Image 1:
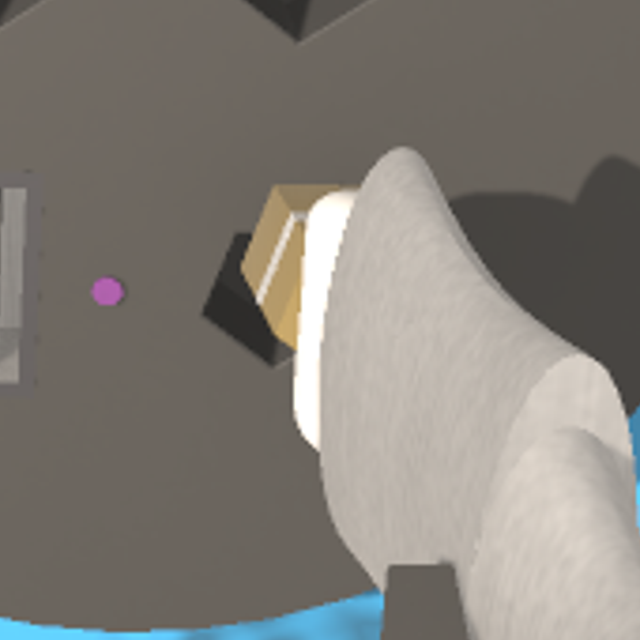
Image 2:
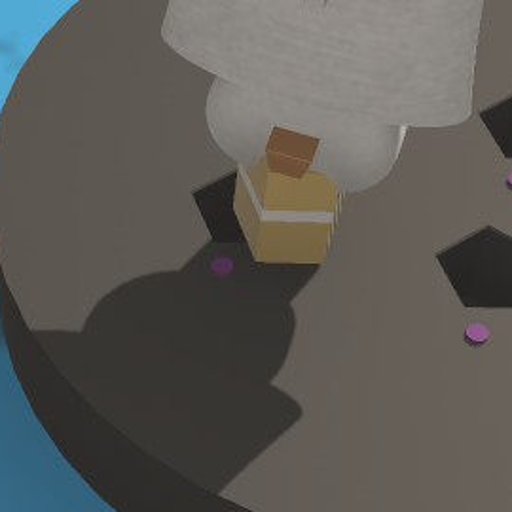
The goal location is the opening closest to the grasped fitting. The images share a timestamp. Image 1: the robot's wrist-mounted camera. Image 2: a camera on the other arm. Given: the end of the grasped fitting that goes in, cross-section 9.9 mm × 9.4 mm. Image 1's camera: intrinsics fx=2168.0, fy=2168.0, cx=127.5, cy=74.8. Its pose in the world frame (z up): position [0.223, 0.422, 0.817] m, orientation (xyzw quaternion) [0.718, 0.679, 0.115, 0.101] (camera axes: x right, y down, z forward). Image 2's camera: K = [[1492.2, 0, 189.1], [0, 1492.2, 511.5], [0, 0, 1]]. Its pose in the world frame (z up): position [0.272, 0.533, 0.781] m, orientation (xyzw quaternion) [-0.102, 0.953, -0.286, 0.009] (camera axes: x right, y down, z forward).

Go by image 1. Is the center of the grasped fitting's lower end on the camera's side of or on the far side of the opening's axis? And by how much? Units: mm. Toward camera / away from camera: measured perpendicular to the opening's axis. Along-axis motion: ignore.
3.5 mm to the camera's side
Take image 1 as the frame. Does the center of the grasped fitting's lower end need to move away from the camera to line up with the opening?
yes
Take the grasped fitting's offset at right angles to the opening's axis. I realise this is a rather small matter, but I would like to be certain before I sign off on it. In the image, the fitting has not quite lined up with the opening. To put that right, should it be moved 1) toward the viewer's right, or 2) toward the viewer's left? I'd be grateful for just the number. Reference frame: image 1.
2
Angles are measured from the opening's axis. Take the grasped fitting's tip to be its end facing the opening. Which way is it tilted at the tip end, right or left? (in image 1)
left
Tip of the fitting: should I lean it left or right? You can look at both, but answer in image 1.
Right.
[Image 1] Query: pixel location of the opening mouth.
(279, 296)
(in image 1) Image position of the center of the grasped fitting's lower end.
(313, 242)
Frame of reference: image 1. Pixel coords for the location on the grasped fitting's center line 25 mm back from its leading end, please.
(406, 391)
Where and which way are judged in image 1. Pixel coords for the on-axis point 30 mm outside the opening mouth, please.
(331, 513)
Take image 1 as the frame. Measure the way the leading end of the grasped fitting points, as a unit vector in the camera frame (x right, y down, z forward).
[-0.13, -0.26, 0.96]
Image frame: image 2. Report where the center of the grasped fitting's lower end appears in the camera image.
(286, 227)
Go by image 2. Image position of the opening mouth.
(247, 206)
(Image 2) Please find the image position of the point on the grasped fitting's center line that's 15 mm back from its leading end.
(306, 113)
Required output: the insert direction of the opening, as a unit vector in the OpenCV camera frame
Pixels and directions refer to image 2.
[-0.04, 0.55, 0.84]
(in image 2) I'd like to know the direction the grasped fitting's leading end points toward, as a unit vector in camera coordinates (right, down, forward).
[-0.05, 0.45, 0.89]
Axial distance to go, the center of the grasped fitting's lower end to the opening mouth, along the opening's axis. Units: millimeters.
0.6 mm
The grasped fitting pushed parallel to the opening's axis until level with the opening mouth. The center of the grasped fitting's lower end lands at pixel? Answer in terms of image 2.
(286, 231)
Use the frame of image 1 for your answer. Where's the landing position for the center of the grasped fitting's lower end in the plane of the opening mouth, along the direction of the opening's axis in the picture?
(312, 239)
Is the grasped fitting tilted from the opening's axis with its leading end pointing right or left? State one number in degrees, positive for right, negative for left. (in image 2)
-1
